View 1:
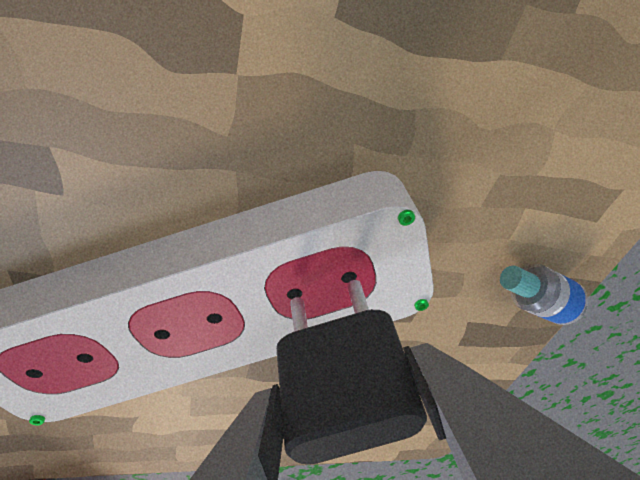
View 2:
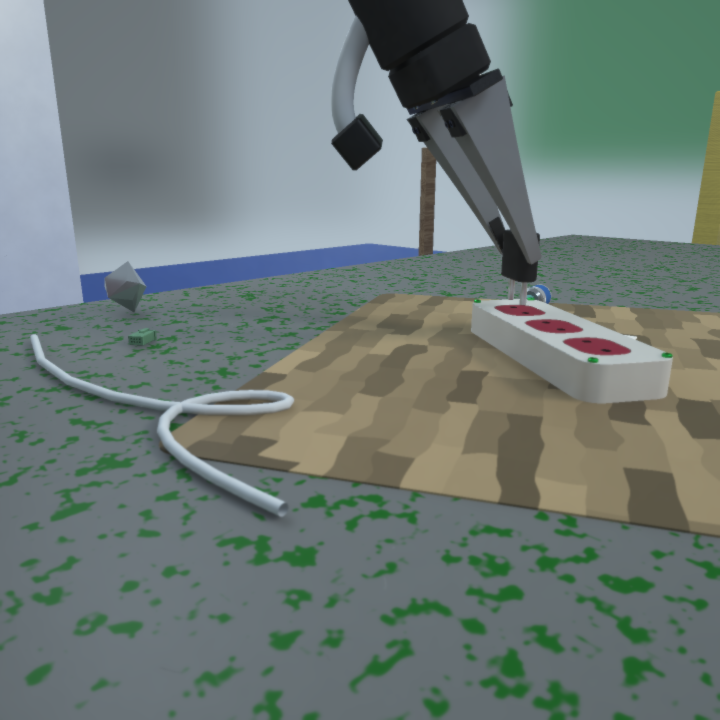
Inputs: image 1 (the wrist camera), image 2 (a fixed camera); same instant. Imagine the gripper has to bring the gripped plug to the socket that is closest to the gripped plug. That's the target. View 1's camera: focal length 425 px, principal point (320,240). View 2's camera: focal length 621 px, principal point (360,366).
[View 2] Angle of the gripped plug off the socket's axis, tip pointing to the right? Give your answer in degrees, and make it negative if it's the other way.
0
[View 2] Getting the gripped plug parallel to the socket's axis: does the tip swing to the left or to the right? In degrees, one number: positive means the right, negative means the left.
0
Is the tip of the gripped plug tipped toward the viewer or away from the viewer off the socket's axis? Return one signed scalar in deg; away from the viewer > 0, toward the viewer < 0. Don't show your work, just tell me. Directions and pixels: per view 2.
0
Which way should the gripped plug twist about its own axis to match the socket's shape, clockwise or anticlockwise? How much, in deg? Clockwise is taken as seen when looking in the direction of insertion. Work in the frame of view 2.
0°
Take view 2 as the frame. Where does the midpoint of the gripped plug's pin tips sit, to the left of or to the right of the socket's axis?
Left
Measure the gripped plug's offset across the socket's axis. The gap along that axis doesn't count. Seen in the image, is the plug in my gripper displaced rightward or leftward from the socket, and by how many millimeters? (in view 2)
Leftward, 2.3 mm
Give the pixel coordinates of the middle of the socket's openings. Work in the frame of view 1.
(321,285)
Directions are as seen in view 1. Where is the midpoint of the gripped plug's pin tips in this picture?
(325,292)
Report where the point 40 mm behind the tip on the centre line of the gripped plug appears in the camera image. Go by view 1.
(350,408)
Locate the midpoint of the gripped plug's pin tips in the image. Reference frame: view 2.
(516,302)
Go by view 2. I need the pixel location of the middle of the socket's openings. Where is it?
(519,310)
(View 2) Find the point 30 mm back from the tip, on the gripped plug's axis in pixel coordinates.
(519,258)
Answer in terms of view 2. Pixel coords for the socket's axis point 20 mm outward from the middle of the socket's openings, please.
(521,281)
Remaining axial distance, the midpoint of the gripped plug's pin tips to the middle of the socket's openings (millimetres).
5.3 mm
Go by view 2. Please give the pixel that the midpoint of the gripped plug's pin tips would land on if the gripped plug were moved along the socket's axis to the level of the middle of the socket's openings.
(515,309)
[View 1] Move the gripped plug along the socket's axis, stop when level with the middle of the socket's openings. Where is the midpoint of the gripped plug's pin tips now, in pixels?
(322,280)
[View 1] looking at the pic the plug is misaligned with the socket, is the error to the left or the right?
to the right
